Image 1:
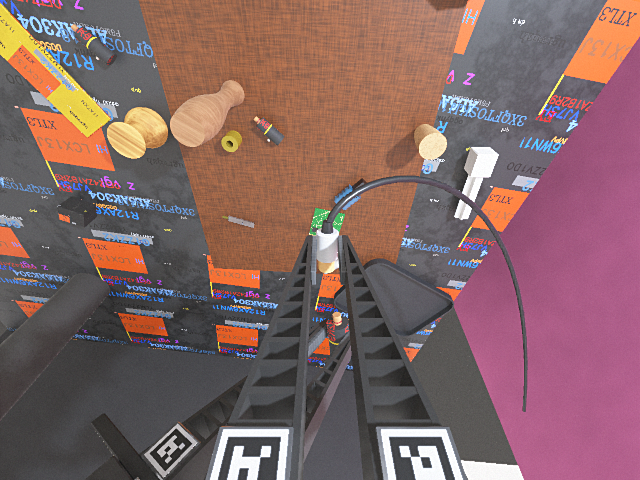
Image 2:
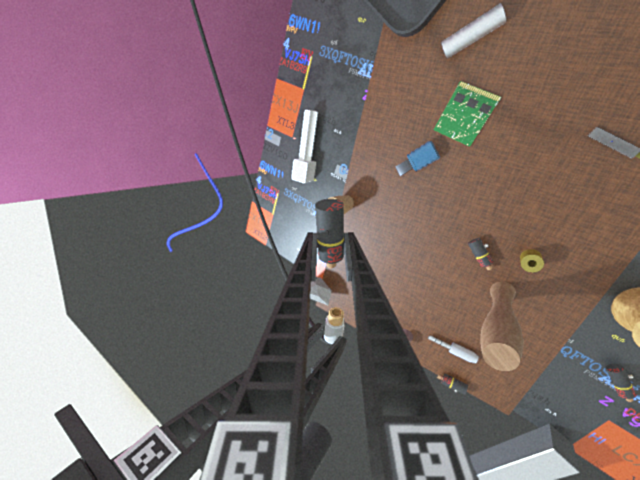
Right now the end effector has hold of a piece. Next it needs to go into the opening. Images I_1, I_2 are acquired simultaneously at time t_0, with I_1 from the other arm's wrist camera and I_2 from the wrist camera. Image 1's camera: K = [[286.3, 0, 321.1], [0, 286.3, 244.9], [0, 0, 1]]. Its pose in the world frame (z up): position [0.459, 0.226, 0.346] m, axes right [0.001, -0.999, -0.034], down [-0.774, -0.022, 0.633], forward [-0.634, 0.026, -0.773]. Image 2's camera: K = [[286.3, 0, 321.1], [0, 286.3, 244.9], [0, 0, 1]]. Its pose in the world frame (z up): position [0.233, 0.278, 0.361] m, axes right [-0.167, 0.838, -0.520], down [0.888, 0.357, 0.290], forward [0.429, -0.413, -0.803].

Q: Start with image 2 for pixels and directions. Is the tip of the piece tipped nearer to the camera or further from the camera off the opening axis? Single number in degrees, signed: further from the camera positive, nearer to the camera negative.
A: -1

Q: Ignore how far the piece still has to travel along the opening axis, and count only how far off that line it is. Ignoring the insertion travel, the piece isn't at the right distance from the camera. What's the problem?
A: It's too far from the camera.

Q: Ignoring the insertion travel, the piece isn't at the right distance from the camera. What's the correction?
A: Bring it closer to the camera.
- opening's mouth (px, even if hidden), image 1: (326, 269)
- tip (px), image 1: (336, 314)
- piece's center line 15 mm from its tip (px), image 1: (338, 332)
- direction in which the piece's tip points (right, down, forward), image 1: [-0.10, -0.90, -0.43]
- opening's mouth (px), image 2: (336, 312)
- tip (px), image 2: (331, 265)
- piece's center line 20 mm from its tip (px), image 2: (330, 234)
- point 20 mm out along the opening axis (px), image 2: (339, 288)
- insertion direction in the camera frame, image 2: [-0.06, 0.81, 0.58]
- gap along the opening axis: 33.7 mm
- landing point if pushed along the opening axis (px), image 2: (327, 307)
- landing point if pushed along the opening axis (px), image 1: (338, 269)

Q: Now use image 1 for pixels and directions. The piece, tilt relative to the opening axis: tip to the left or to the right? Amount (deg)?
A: left, 6 deg
